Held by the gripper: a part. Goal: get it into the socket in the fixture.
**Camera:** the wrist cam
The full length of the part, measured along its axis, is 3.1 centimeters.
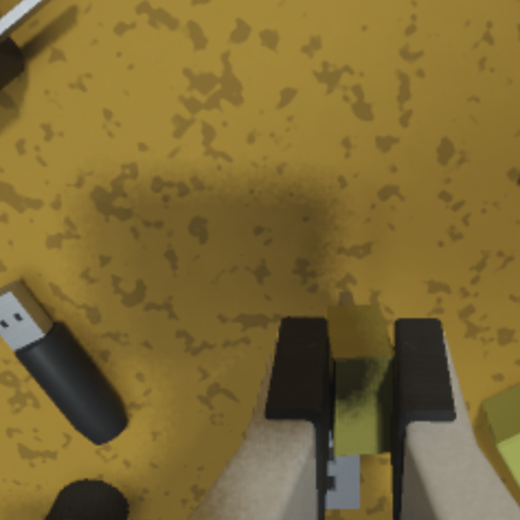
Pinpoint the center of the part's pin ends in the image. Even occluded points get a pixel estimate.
[345, 316]
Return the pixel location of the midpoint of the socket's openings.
[326, 469]
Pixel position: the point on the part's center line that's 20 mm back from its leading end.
[356, 370]
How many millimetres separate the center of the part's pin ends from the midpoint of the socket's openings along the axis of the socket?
9 mm
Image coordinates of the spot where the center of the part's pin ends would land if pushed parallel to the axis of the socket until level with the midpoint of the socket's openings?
[344, 296]
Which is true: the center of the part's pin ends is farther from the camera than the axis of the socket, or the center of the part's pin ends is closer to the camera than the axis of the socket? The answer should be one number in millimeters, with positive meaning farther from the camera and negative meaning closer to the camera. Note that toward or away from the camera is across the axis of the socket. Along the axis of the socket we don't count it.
-43
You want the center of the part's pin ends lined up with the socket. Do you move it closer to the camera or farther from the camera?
Farther
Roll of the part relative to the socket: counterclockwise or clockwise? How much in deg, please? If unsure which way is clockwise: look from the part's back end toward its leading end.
0.0°
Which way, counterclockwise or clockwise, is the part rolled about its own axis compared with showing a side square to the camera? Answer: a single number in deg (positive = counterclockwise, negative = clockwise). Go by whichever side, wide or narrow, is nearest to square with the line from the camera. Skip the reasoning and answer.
-10.4
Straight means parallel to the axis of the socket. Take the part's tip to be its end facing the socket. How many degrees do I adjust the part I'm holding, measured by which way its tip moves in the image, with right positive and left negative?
3.5°
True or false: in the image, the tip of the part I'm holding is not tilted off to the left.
False
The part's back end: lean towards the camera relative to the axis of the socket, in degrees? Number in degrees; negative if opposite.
1.2
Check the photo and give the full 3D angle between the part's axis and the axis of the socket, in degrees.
3.7
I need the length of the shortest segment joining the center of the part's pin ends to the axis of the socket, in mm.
43
